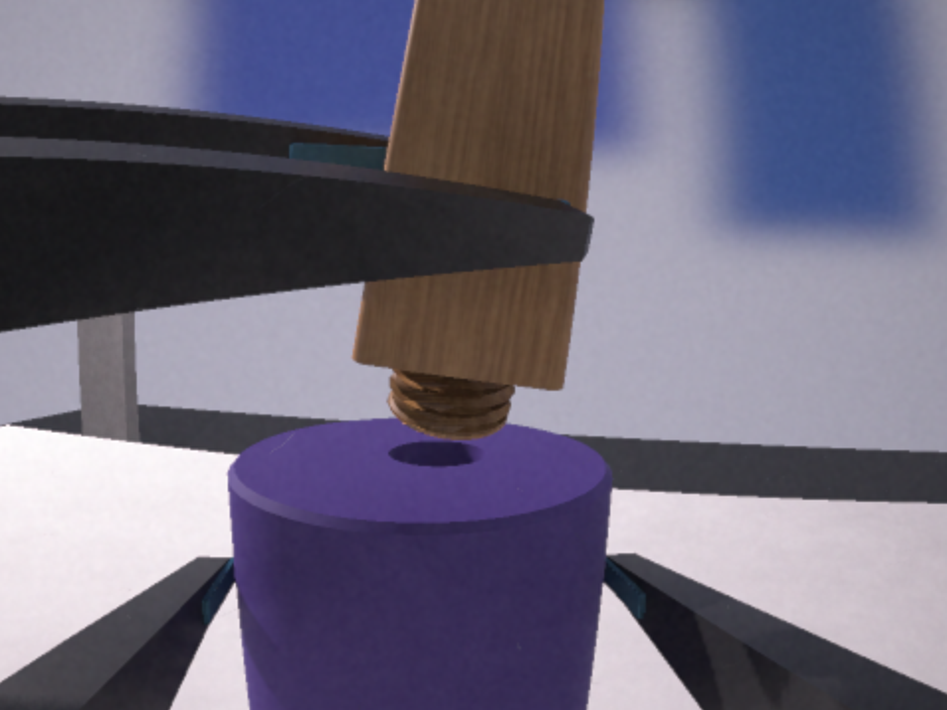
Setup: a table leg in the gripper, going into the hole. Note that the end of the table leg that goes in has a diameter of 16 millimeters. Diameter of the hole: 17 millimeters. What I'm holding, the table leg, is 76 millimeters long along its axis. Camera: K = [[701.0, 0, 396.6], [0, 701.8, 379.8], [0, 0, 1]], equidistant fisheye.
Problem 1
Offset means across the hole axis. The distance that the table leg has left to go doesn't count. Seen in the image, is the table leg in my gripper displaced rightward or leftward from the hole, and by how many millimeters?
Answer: Rightward, 1.5 mm
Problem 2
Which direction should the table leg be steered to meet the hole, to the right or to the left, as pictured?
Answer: It should be steered to the left.
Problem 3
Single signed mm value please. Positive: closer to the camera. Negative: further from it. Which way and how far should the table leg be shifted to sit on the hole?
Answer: -30.3
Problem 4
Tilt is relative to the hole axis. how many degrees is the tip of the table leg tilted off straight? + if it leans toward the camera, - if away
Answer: -16°
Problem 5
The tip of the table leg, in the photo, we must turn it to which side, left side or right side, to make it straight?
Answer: right
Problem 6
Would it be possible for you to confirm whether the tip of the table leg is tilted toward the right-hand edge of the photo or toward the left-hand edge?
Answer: It is tilted toward the left-hand edge.
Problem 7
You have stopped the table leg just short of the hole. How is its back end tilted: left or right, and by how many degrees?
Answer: Right, 7°
